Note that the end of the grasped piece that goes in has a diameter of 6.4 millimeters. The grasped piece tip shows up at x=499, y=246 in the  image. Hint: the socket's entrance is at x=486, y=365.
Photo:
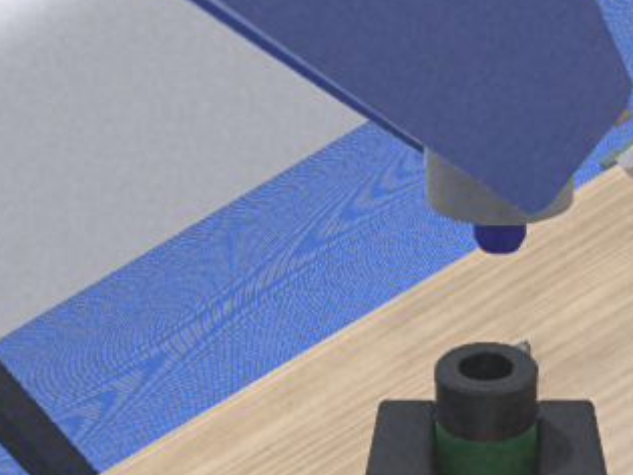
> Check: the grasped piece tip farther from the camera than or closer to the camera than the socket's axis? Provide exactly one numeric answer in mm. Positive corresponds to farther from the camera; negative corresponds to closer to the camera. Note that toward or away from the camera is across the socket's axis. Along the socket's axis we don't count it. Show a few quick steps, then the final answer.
Leading end at x=499, y=246, socket at x=486, y=365
Gap along the axis ≈ 16.8 mm
Pushed straight in, it lands at x=499, y=367
Its miss has a component of 1.8 px closer to the camera
Scale that way ≈ 3.89 px/mm
Offset = 1.8 / 3.89 = 0.5 mm
Answer: -0.5
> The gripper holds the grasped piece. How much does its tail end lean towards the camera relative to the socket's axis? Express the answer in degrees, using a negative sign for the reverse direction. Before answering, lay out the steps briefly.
Leading end at x=499, y=246
10 mm back along its center line: x=499, y=167
If it were straight, that would be at x=500, y=167
The difference has a component of 0.4 px closer to the camera
At about 2.7 px/mm, that's 0.4 / 2.7 = 0.1 mm
Its tail end leans asin(0.1 / 10) = 1° that way, so its leading end points farther from the camera
Answer: 1
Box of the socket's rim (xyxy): [458, 351, 514, 379]
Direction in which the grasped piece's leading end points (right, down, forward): [0.01, 0.90, 0.44]
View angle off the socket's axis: 60°
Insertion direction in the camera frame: [0.00, 0.90, 0.43]
